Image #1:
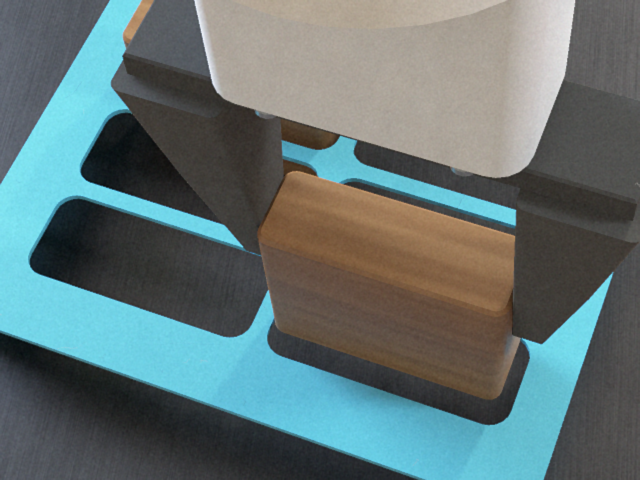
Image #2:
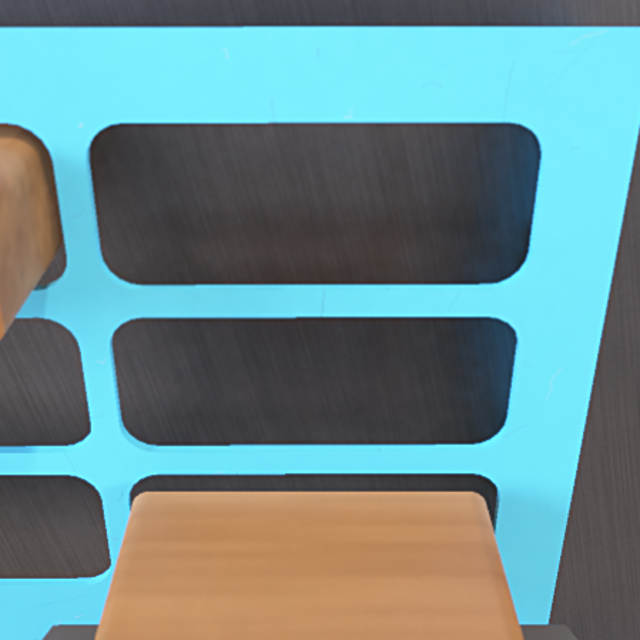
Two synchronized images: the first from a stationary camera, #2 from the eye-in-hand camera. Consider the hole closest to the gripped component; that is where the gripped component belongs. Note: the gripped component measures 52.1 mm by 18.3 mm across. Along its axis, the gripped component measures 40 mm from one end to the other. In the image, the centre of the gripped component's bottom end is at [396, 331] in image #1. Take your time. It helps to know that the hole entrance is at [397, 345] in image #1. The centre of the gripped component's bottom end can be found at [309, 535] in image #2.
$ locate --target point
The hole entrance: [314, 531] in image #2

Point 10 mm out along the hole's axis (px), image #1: [396, 324]
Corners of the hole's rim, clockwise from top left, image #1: [298, 265], [536, 341], [504, 431], [259, 349]
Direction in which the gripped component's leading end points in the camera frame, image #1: [0.07, 0.51, 0.86]
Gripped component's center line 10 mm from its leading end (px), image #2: [309, 585]
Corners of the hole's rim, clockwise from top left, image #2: [125, 474], [503, 472], [488, 583], [139, 585]
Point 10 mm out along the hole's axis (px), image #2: [315, 579]
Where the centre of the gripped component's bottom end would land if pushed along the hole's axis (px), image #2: [309, 522]
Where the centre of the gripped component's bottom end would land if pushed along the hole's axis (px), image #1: [396, 337]

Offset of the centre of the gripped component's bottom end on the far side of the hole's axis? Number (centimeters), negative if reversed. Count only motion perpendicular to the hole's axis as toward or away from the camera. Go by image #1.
0.20

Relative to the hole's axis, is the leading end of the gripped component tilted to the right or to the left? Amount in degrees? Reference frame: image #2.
0 deg

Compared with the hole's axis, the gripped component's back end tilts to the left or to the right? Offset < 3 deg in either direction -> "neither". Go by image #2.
neither
